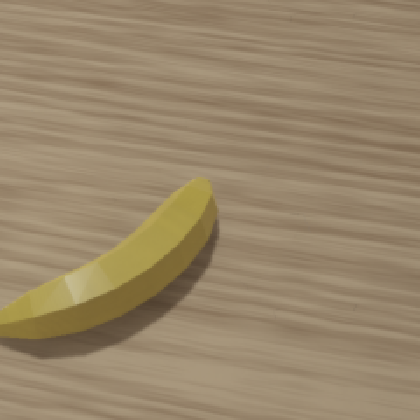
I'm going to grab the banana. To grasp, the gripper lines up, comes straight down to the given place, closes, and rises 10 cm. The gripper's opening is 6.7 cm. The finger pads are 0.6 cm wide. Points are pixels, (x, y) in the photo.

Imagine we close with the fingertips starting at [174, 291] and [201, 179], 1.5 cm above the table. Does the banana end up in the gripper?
No.
